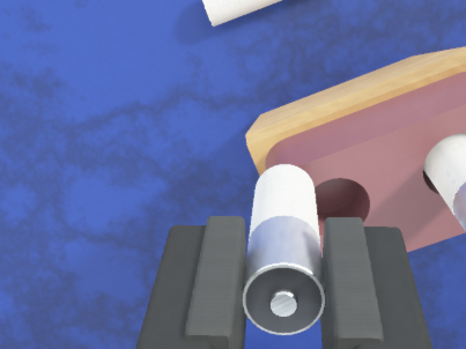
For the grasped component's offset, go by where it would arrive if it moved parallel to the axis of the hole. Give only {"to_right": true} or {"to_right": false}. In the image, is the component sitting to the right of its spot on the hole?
{"to_right": false}
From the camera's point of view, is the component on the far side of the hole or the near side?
The near side
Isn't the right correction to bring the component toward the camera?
No
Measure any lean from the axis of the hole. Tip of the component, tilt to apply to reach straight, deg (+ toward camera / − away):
8°
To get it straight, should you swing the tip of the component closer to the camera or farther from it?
closer
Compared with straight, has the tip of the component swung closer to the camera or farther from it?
farther
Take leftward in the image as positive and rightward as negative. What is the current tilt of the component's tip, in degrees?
-4°
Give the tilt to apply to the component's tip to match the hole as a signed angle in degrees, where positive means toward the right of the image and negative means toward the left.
-4°
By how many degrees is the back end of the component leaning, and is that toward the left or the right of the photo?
4°, toward the left.
